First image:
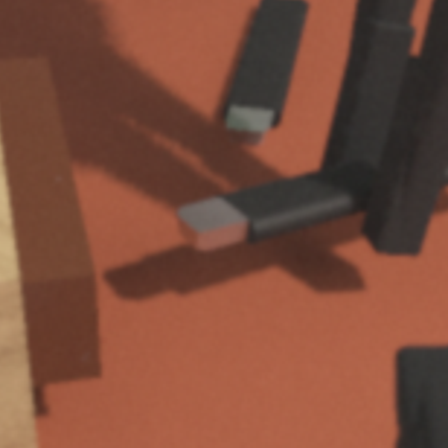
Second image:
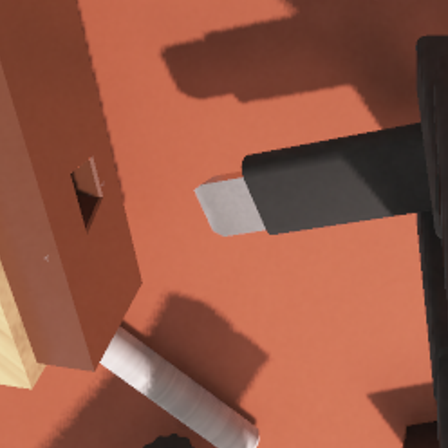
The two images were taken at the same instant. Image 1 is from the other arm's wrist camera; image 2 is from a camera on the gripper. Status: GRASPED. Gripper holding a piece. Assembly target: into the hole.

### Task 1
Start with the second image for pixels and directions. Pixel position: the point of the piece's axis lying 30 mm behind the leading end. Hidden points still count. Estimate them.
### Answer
(394, 172)

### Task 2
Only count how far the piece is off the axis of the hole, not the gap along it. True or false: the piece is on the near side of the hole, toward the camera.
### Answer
False

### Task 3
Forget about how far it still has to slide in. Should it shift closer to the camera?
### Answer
Yes

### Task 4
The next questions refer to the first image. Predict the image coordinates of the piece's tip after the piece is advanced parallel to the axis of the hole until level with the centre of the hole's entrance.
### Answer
(77, 243)

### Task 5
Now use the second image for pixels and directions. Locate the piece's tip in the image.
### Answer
(207, 204)

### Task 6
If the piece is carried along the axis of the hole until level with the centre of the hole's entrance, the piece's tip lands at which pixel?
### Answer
(100, 192)

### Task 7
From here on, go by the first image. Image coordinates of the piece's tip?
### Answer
(187, 232)

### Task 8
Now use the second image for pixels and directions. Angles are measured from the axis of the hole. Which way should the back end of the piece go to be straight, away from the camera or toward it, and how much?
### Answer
Away from the camera, 11 degrees.

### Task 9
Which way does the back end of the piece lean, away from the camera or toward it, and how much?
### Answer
Toward the camera, 11 degrees.

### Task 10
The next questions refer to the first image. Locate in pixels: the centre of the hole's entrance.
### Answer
(74, 220)

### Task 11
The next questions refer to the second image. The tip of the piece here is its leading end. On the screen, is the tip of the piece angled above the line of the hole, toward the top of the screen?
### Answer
No

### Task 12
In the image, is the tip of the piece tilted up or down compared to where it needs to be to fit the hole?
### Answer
down

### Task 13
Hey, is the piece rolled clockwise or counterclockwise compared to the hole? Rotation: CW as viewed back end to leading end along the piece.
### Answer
Clockwise

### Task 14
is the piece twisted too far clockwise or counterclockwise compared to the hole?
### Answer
clockwise

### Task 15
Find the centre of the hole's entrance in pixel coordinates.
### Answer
(88, 190)

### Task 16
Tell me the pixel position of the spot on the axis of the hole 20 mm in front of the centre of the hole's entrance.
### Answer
(214, 204)

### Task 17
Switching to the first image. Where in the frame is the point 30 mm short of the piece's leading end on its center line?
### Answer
(337, 191)

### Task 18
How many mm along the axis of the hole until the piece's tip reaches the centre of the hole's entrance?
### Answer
17.6 mm

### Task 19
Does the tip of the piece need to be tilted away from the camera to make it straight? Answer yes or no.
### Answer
yes
